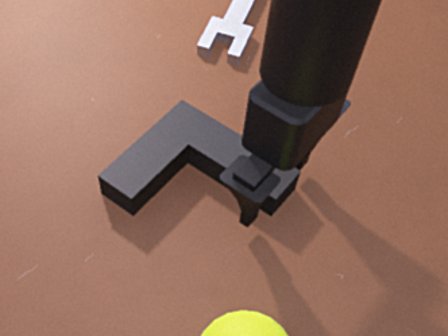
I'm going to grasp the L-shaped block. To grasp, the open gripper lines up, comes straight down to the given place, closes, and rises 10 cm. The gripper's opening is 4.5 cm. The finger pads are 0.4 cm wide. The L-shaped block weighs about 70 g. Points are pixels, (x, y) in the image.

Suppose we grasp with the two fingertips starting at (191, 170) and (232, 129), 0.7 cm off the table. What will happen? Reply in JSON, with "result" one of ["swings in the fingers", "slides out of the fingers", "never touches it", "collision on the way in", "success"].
{"result": "success"}
